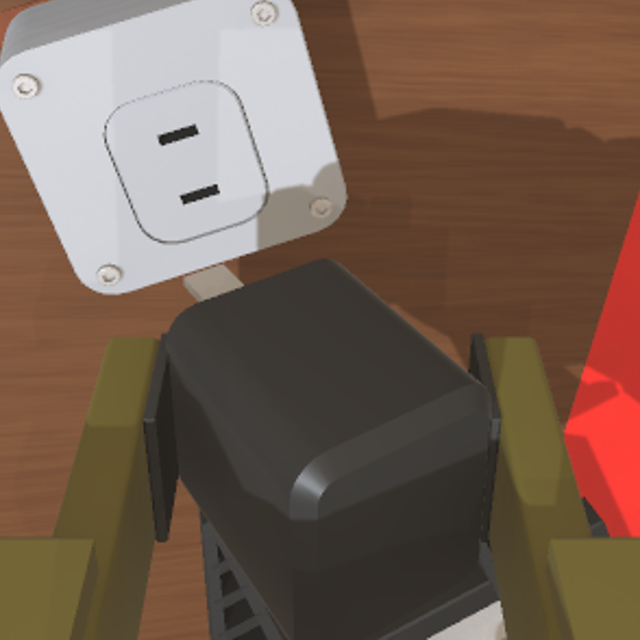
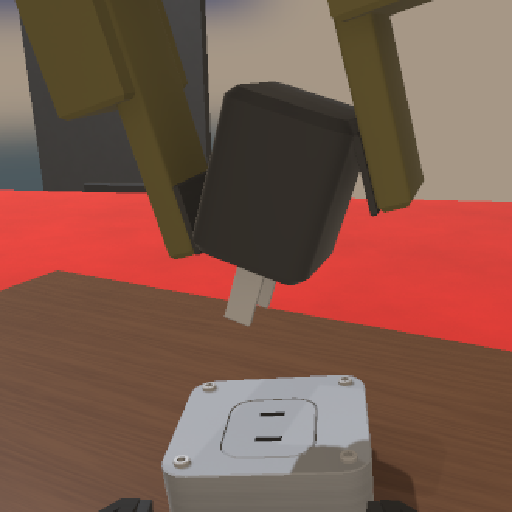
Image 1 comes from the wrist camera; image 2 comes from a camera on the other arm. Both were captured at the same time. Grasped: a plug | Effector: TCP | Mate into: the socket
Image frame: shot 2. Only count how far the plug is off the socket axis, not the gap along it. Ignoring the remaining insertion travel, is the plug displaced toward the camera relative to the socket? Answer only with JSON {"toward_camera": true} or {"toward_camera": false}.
{"toward_camera": true}
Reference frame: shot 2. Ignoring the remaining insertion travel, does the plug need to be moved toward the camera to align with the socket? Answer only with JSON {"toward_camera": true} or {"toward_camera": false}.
{"toward_camera": false}
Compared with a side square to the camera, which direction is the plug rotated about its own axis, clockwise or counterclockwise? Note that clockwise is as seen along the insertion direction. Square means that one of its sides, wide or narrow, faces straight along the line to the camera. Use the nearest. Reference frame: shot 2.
clockwise
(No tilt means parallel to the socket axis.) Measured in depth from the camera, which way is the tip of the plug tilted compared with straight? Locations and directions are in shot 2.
Away from the camera
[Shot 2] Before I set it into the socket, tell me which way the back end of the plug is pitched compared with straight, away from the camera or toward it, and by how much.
Toward the camera by 6.9°
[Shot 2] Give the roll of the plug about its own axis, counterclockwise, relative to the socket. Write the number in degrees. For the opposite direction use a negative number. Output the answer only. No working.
-13.9
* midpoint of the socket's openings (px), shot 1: [189, 165]
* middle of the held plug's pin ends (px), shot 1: [205, 309]
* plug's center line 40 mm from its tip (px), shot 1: [357, 480]
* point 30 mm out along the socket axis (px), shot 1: [204, 262]
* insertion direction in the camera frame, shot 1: [-0.19, -0.44, 0.88]
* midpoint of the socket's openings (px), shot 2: [270, 426]
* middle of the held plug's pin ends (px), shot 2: [247, 312]
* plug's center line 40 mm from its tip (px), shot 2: [294, 145]
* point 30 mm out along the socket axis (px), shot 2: [258, 320]
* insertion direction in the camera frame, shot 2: [0.11, 0.92, 0.38]
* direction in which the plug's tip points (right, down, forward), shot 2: [-0.25, 0.85, 0.46]
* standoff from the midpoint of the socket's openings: 34.2 mm
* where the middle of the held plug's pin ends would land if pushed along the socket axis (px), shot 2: [261, 436]
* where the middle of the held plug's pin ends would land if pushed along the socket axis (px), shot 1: [187, 192]
